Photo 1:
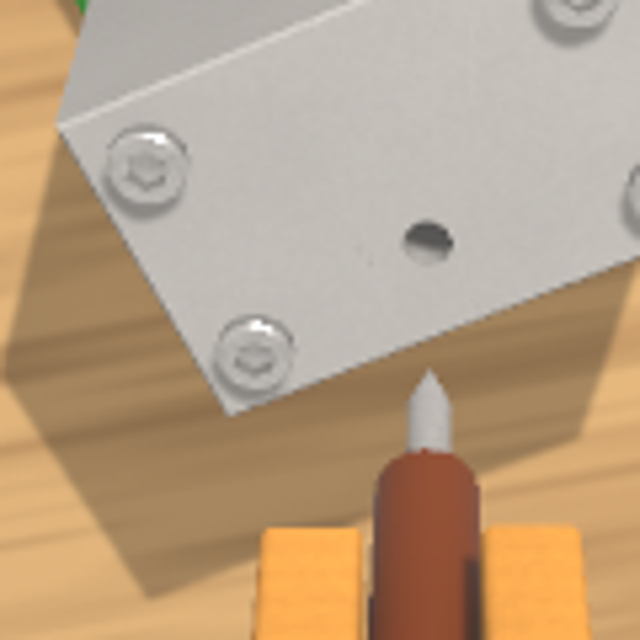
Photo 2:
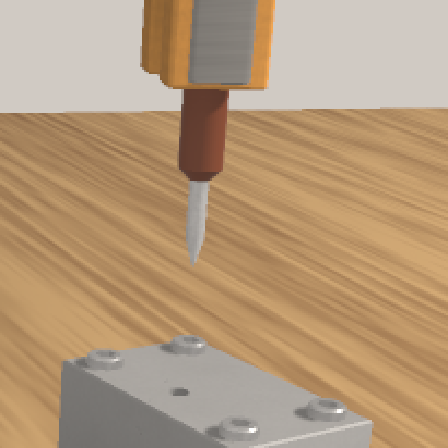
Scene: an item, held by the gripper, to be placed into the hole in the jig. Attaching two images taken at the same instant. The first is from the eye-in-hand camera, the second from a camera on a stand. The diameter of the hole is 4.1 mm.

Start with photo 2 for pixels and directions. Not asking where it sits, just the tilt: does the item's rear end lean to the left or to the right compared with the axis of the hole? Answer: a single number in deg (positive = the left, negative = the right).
0
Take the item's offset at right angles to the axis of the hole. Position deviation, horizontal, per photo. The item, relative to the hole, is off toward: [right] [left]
Right
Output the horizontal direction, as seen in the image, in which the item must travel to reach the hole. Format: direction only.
left
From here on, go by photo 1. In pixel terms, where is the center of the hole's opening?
[427, 243]
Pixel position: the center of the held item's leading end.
[429, 374]
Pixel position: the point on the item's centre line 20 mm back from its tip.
[426, 525]
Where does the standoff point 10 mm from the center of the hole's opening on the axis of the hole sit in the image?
[428, 303]
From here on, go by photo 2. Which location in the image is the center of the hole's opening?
[177, 391]
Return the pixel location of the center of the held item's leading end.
[192, 265]
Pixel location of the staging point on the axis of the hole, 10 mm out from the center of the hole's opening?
[182, 336]
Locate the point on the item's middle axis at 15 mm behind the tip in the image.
[199, 174]
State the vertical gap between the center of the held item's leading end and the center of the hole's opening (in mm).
22.2
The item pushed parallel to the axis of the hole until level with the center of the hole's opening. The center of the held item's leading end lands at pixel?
[182, 391]
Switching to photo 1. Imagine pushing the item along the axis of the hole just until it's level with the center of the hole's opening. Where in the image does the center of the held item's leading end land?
[427, 235]
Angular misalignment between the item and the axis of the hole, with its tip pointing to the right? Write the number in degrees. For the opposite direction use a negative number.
1
